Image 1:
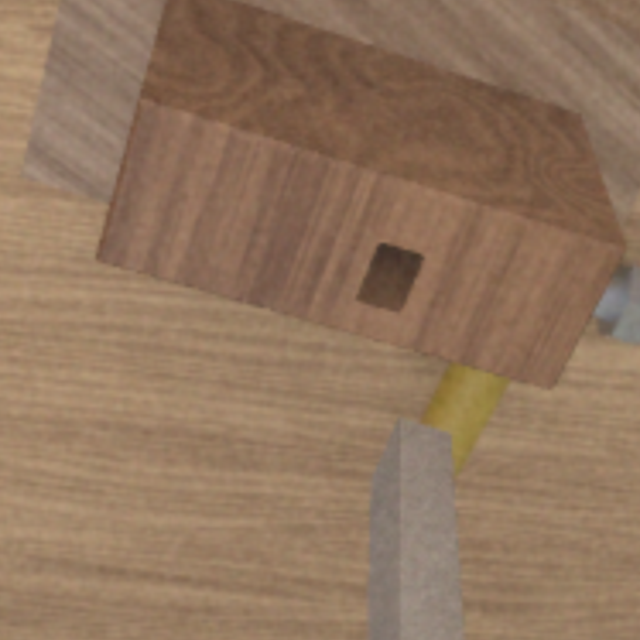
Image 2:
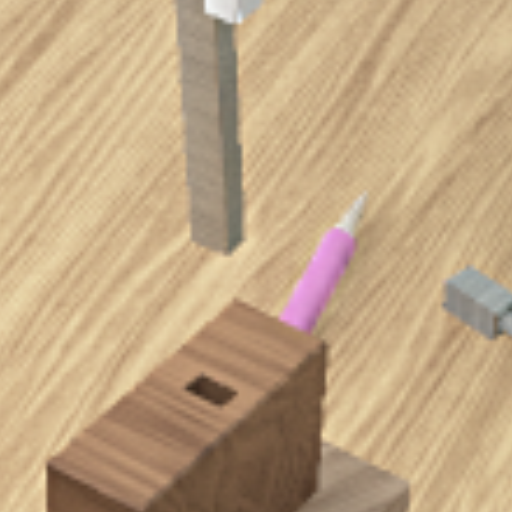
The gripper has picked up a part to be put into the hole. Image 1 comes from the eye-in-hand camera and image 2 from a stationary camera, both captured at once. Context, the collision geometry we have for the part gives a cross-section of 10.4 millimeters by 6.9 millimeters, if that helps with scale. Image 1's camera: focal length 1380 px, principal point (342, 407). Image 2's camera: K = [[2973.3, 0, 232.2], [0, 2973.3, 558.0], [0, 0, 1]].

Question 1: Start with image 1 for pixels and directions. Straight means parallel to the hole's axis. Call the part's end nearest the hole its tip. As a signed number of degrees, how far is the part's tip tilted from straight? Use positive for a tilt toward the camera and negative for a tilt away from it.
-4.0°
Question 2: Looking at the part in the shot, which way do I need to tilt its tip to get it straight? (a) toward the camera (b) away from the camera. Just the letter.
a
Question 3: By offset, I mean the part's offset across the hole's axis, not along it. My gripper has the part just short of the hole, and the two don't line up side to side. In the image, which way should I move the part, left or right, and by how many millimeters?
Left, 1 mm
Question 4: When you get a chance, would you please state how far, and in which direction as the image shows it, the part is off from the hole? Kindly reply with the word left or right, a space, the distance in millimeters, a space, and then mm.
right 1 mm
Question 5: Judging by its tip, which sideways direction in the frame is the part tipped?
Right
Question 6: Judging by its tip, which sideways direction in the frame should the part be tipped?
Left
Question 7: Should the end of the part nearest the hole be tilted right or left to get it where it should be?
left
